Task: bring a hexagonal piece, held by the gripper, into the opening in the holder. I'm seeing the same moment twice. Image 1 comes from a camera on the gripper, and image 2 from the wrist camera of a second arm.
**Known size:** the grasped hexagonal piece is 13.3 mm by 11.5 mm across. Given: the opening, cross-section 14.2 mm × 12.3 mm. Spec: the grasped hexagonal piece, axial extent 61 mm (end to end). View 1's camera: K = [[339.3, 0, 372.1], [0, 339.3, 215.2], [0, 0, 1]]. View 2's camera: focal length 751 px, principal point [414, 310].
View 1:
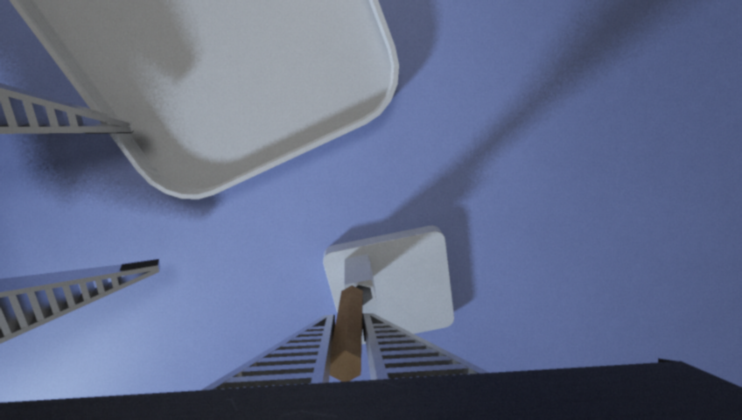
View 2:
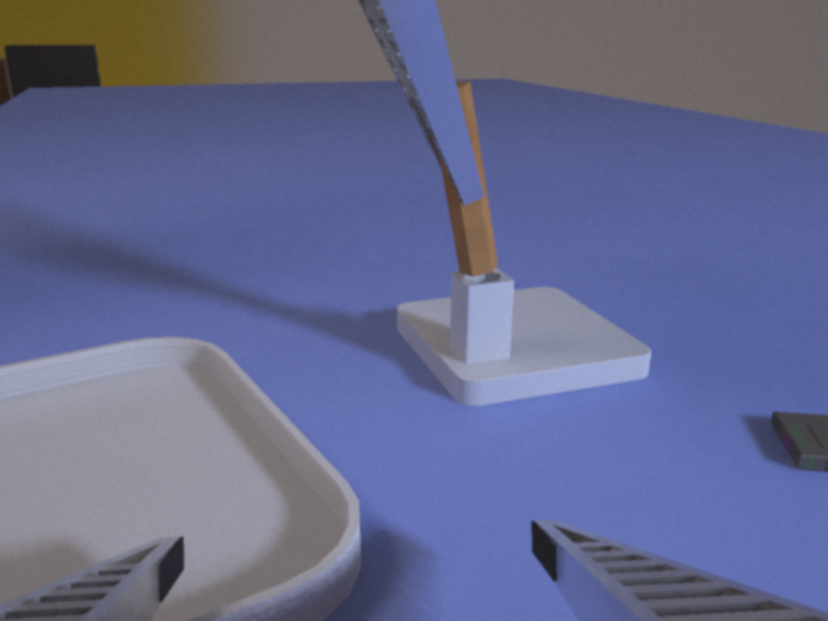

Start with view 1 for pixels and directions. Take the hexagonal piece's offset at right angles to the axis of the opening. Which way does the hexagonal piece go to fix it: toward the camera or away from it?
Away from the camera, 3 mm.

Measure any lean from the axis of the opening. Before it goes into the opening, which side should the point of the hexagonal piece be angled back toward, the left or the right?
It should be angled back toward the left.

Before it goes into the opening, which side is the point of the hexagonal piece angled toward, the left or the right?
It's angled toward the right.

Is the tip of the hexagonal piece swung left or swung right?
It's swung right.

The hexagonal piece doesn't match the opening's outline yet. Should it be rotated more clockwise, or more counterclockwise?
It should be rotated more counterclockwise.

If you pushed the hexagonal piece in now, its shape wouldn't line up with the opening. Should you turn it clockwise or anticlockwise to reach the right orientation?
Turn it anticlockwise.

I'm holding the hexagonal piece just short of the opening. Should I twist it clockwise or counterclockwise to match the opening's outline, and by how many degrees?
Counterclockwise, 11.1 degrees.

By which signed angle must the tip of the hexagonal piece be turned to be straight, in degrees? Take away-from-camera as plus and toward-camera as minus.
-11.7°

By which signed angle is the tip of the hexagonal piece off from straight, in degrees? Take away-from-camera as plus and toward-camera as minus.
+11.7°

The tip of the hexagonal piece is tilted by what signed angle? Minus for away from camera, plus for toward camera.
-11.7°

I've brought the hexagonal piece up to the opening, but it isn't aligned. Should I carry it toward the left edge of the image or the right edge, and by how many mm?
The right edge, 5 mm

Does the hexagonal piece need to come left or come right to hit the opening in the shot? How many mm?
Right, 5 mm
